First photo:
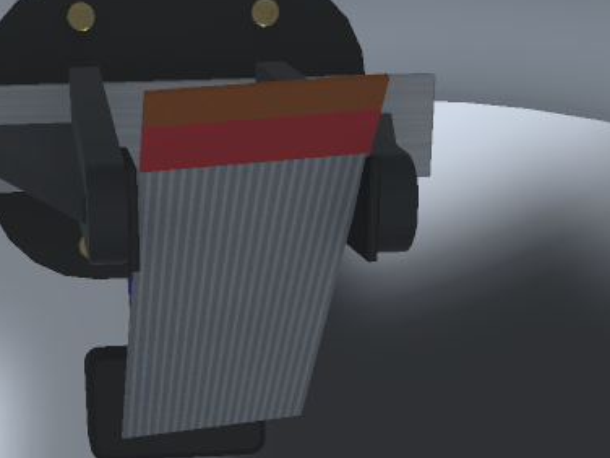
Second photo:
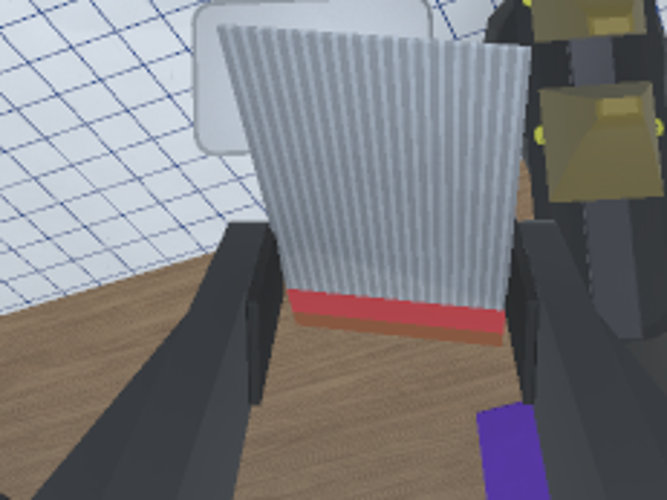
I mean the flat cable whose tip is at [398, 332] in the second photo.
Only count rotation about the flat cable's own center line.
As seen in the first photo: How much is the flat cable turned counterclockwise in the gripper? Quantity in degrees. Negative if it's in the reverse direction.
7
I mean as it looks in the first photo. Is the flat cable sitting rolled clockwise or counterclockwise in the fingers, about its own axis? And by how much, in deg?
Counterclockwise, 7 degrees
